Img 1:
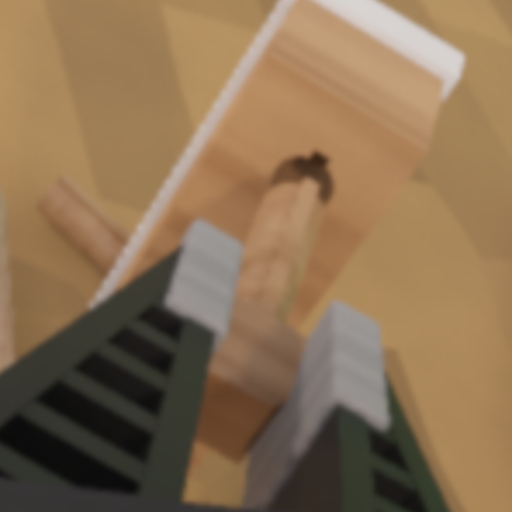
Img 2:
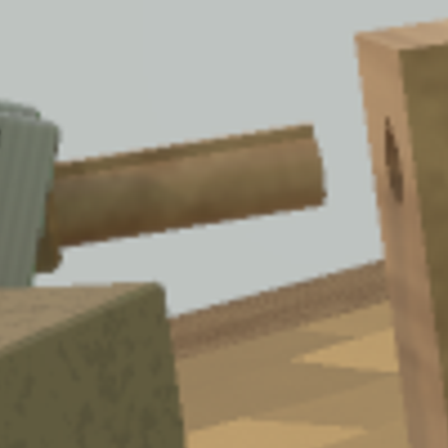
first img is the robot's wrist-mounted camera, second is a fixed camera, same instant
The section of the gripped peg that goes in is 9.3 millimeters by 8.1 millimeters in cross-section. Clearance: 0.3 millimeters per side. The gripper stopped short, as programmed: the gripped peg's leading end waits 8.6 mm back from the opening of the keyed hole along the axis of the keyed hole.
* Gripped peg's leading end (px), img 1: [292, 210]
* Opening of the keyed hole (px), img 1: [302, 184]
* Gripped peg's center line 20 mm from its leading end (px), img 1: [261, 293]
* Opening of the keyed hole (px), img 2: [393, 166]
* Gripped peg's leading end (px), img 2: [317, 170]
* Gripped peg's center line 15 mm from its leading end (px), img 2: [185, 191]
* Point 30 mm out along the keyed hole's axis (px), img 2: [129, 209]
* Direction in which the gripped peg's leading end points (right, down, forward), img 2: [0.97, -0.15, 0.19]
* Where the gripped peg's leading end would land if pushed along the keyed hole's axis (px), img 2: [392, 158]
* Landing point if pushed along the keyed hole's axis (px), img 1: [304, 178]
